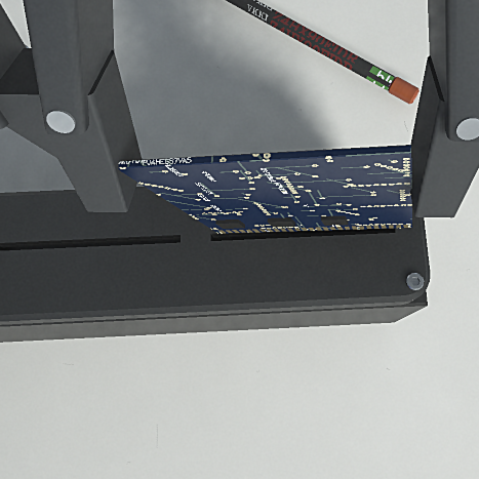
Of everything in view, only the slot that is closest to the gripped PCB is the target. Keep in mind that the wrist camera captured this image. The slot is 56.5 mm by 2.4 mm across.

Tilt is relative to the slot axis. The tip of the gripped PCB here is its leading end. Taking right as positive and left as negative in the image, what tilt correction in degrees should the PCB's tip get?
-11°

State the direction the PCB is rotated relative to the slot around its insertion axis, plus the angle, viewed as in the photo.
clockwise, 4°

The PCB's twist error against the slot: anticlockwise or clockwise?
The twist error is clockwise.

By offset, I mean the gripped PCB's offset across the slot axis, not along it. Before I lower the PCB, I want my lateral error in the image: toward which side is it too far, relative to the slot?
The right.

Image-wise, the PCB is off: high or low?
Low

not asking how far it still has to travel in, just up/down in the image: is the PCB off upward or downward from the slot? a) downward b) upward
a

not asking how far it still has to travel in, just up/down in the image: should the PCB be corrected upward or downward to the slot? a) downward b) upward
b
